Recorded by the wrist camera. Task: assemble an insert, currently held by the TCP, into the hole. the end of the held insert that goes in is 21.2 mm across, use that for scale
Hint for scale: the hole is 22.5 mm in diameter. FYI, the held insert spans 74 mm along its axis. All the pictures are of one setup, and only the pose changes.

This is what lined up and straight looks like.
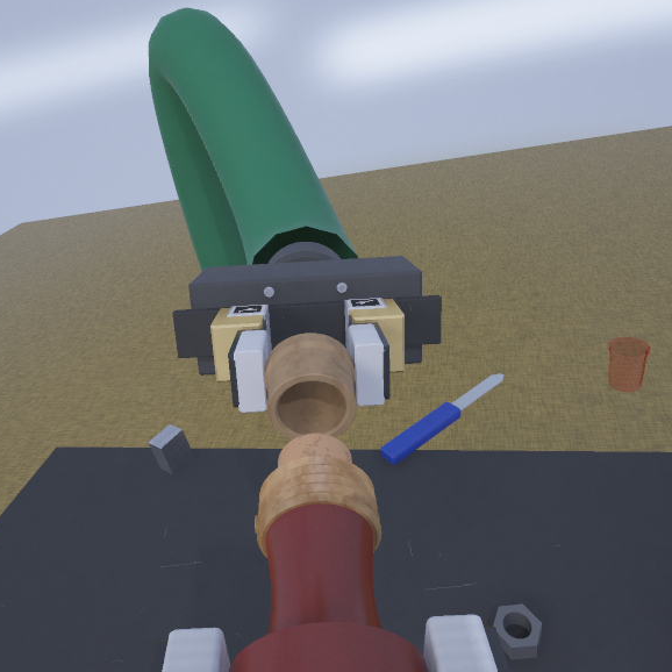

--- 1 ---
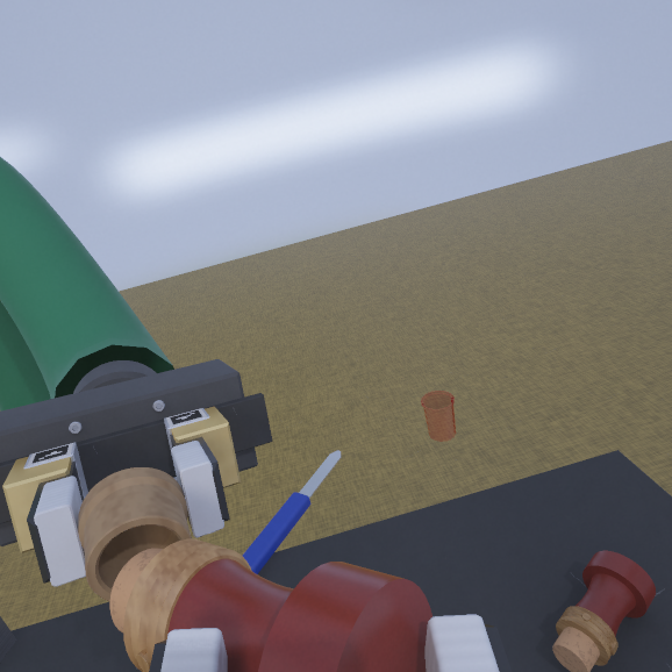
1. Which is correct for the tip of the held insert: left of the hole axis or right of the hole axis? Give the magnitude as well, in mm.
0.5 mm left
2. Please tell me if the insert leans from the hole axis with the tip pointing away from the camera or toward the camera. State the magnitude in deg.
17 degrees away
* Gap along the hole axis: 8.5 mm
